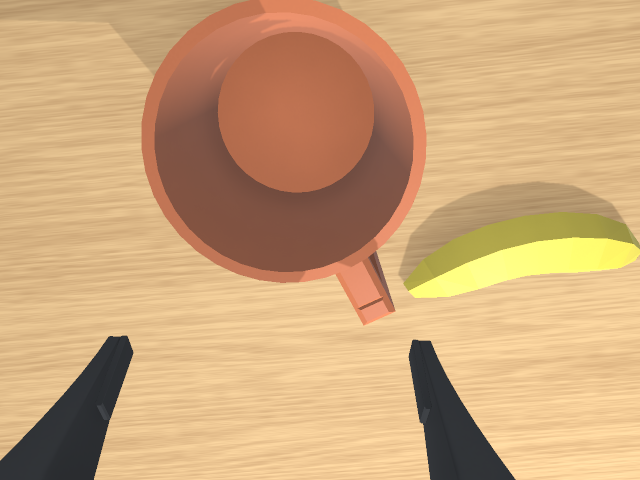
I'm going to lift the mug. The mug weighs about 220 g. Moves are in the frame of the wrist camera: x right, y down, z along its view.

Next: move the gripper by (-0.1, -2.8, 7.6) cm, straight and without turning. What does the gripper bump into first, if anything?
The mug

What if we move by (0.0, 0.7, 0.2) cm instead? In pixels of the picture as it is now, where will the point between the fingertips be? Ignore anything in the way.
(272, 368)
